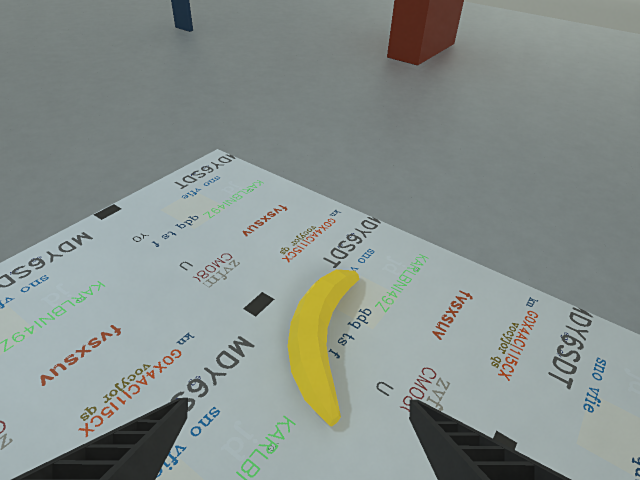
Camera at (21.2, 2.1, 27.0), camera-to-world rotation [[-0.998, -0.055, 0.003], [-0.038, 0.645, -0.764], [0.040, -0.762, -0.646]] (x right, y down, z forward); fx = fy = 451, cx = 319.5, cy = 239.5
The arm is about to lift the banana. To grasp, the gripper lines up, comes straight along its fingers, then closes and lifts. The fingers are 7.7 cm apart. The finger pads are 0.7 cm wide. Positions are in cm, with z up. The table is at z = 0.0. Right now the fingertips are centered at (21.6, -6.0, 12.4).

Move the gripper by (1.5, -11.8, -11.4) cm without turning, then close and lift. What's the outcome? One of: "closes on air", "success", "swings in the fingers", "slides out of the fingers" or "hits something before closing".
success
